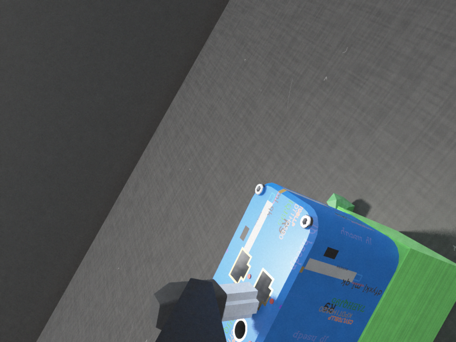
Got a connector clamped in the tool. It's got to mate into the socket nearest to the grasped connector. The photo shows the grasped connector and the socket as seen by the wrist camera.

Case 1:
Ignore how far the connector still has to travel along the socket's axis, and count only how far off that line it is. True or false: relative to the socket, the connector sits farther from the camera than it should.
True
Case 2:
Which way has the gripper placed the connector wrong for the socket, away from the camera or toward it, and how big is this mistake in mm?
Away from the camera, 2.5 mm.
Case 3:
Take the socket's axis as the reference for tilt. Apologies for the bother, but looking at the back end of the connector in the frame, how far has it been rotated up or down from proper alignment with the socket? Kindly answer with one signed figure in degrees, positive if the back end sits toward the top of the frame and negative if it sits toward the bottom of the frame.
-15.2°
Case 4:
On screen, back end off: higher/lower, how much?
Lower, 15.2°
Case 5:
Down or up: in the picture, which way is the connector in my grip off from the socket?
down
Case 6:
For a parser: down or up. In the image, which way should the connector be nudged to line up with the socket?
up
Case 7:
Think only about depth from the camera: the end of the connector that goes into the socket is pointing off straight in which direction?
Toward the camera
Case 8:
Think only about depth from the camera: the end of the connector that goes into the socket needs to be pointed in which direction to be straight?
Away from the camera
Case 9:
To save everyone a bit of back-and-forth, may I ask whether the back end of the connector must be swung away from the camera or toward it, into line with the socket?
Toward
